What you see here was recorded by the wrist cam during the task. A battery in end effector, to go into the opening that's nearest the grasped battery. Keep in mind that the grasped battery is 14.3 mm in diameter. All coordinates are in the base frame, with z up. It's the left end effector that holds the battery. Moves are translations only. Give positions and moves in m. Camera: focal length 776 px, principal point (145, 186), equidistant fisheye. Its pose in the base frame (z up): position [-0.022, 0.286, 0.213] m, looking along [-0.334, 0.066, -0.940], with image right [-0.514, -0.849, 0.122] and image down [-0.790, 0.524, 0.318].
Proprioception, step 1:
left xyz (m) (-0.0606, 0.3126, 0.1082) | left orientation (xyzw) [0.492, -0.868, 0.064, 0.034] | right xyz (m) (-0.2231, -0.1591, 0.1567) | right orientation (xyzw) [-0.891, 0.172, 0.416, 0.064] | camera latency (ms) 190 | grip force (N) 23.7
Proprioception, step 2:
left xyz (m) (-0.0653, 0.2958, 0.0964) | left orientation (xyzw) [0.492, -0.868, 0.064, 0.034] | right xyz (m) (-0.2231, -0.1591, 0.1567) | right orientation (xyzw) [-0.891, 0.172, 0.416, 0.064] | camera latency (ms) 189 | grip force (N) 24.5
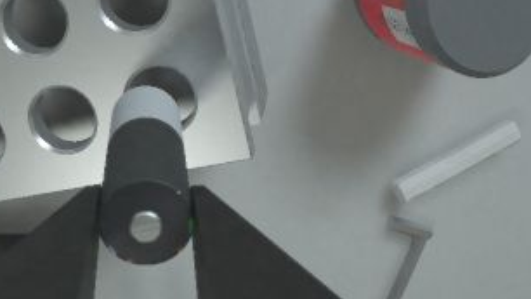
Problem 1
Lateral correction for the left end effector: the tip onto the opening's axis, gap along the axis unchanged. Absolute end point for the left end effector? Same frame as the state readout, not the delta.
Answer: (-0.0646, 0.2936, 0.0971)

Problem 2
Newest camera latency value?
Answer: 189 ms
